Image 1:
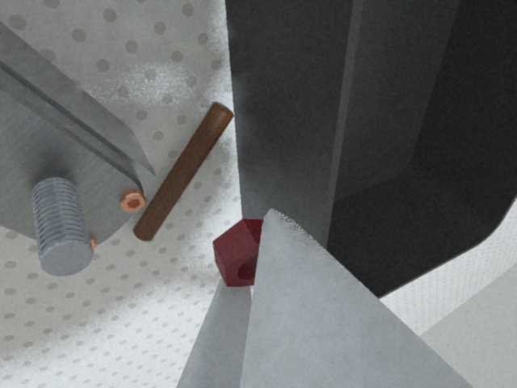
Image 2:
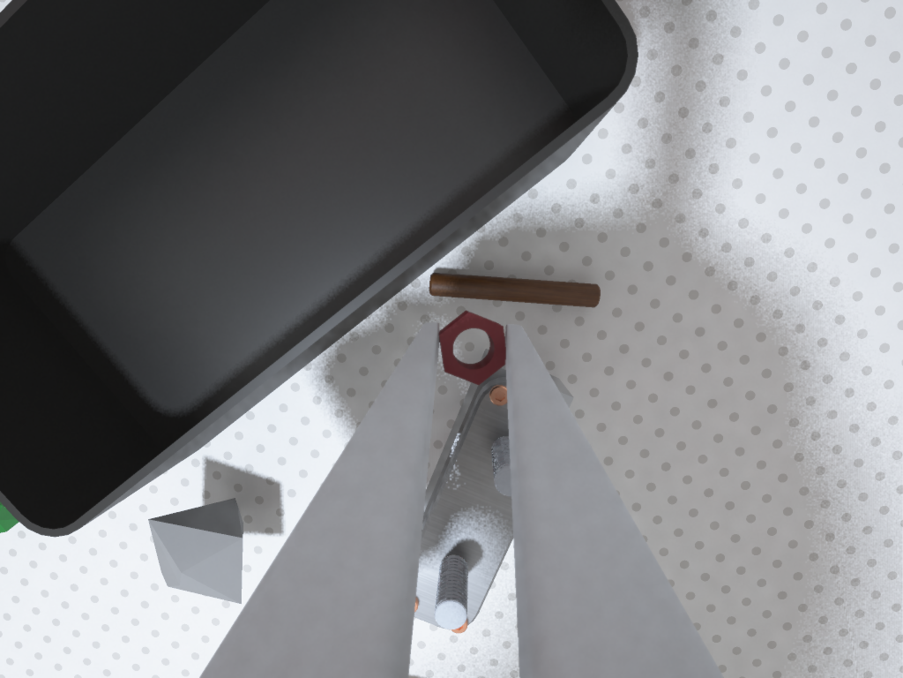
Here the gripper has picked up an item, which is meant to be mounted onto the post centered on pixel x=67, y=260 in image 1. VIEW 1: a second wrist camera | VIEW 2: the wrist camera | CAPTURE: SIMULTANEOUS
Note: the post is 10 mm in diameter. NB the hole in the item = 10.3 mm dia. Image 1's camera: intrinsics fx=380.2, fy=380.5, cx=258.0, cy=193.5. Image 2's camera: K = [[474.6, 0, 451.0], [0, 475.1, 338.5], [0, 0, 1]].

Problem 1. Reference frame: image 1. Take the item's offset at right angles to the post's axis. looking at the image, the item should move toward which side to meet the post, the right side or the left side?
the left side
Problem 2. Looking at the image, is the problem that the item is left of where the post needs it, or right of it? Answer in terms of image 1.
It's right of it.
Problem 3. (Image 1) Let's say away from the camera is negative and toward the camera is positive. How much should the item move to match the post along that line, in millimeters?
+17 mm
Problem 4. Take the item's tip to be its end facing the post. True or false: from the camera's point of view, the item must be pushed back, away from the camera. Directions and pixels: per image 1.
False
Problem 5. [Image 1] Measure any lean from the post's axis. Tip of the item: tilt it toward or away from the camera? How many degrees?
Away, 5°
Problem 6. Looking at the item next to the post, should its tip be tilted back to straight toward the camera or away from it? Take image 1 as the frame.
Its tip should be tilted back away from the camera.
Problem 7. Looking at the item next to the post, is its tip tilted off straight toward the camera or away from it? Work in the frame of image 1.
Its tip is tilted off toward the camera.
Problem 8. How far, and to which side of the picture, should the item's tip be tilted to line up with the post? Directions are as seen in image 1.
3° to the left
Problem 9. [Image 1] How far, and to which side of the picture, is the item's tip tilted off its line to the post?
3° to the right
